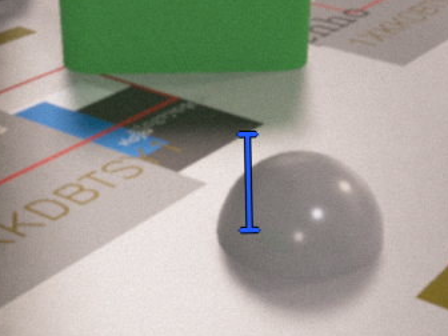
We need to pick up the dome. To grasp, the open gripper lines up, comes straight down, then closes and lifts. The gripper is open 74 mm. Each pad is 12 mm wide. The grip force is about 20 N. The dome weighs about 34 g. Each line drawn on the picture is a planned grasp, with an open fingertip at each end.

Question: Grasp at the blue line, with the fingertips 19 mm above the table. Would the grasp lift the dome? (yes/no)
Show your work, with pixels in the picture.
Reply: Open fingertips: [247, 134] and [249, 230]
Way in: clear.
The fingers overlap it by 8 mm from their tips.
They meet a corner or a slope.
That's too steep for friction to hold.
Answer: no
